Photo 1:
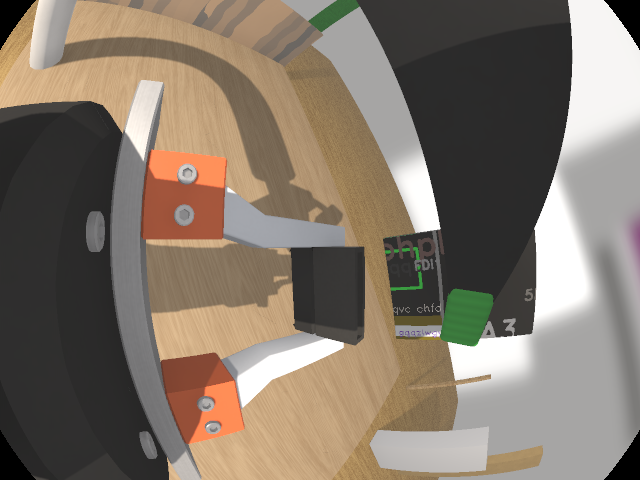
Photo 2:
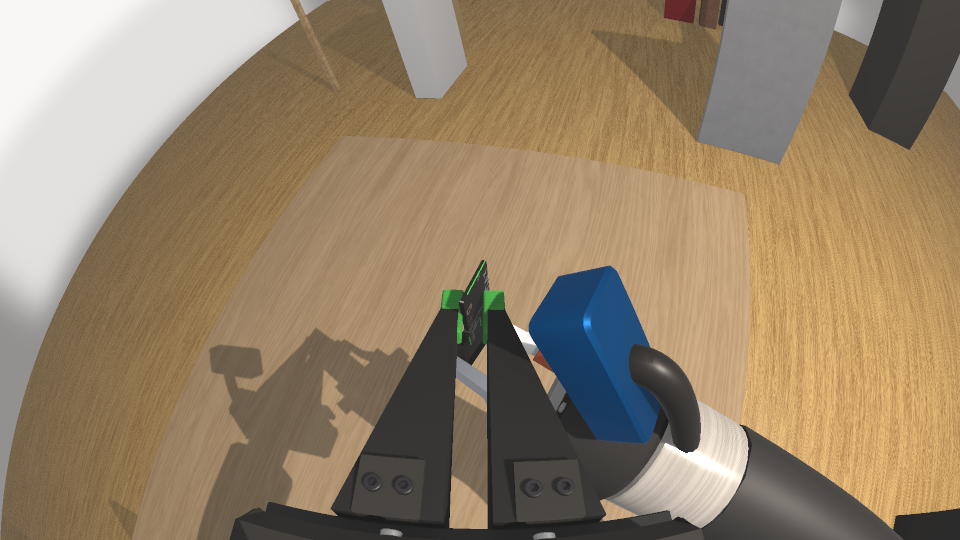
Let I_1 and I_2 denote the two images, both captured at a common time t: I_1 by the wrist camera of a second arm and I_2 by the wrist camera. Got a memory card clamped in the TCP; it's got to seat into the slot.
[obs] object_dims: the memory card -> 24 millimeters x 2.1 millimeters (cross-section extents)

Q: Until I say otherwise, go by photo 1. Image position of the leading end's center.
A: [391, 290]
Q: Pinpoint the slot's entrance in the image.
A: [360, 297]
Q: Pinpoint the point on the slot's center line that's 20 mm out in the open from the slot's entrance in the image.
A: [432, 304]
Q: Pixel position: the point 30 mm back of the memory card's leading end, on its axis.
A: [526, 278]
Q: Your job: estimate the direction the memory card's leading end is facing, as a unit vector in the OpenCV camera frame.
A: [-0.80, 0.13, 0.59]
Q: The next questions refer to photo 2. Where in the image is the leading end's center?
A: [479, 324]
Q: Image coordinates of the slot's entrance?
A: [472, 327]
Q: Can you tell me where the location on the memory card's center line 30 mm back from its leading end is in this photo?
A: [473, 283]
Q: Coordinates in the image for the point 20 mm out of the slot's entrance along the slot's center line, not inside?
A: [470, 300]
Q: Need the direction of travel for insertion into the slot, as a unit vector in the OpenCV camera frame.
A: [0.03, 0.74, 0.67]
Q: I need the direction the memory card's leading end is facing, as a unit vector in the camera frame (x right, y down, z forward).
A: [0.08, 0.66, 0.74]
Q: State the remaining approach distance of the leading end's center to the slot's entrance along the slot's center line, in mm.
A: 11.6 mm
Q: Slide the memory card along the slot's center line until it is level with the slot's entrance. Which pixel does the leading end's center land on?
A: [480, 338]
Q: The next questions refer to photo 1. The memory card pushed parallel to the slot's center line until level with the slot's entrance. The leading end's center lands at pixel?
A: [347, 286]
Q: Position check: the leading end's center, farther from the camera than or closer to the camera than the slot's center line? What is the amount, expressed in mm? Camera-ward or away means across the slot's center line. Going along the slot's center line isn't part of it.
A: Closer, 8.1 mm
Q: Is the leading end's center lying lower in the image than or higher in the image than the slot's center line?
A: Higher
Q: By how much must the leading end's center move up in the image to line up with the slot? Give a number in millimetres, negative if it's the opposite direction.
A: -2.5
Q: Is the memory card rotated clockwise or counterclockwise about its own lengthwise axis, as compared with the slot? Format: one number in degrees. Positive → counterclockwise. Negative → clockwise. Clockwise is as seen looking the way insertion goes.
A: +6.2
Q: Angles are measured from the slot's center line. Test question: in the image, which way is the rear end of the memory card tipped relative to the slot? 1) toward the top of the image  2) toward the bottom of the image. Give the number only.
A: 1
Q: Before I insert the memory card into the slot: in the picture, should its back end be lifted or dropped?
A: Dropped
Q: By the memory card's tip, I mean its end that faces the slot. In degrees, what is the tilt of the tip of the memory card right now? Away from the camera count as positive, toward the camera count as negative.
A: +2.1°
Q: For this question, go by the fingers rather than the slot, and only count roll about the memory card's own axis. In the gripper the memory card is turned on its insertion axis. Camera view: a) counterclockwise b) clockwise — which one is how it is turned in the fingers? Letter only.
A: b
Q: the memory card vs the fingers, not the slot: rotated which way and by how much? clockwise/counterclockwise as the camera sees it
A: clockwise, 21.9°
